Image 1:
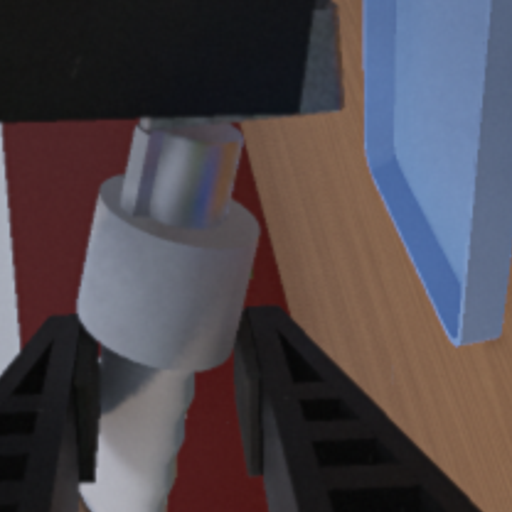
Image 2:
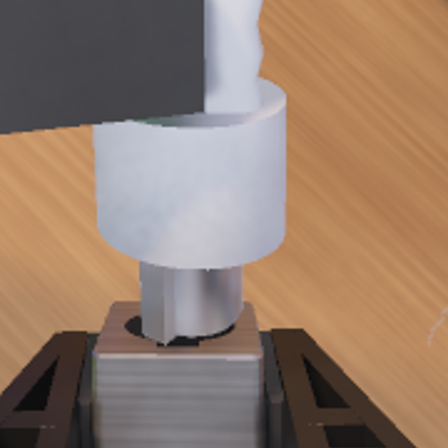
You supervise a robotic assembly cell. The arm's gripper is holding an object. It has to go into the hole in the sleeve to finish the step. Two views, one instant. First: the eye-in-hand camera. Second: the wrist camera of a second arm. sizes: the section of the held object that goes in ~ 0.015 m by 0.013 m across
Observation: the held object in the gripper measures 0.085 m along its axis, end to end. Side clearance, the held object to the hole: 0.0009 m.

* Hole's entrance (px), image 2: (179, 324)
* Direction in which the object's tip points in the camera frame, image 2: [0.03, 0.97, 0.26]
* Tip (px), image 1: (196, 126)
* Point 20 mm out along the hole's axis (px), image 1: (248, 241)
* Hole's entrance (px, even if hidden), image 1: (235, 99)
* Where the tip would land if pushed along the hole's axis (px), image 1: (194, 99)
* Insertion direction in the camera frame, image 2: [0.01, 1.00, -0.04]
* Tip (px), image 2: (191, 308)
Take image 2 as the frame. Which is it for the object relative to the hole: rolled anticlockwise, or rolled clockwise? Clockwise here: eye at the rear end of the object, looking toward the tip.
Clockwise
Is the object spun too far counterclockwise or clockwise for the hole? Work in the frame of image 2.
Clockwise
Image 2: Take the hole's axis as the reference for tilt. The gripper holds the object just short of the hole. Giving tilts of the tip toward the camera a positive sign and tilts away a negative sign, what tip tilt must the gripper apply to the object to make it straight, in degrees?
+17°
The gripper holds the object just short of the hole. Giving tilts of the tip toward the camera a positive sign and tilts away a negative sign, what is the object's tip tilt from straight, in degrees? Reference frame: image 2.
-17°
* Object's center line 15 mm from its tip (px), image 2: (189, 200)
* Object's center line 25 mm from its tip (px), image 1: (160, 295)
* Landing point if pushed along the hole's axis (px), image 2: (191, 337)
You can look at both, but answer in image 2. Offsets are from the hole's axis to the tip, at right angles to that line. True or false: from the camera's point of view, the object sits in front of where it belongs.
True
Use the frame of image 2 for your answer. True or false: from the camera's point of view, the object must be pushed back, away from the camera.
True
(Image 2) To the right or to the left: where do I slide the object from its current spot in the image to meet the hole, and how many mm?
To the left, 1.5 mm
